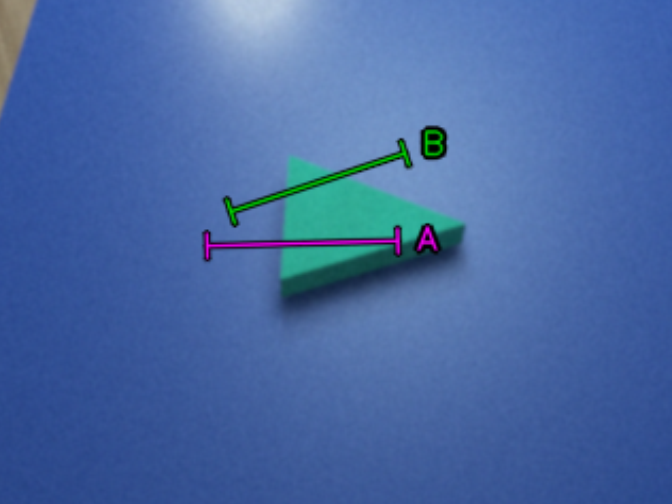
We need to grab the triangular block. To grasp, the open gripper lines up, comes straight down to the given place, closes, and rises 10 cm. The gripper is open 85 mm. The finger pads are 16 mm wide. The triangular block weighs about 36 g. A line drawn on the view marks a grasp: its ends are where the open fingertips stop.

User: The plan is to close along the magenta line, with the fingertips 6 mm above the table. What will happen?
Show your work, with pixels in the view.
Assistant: Open fingertips: (207, 245) and (397, 241)
Way in: a finger hits the triangular block at (401, 243).
Answer: A finger hits the triangular block on the way in.
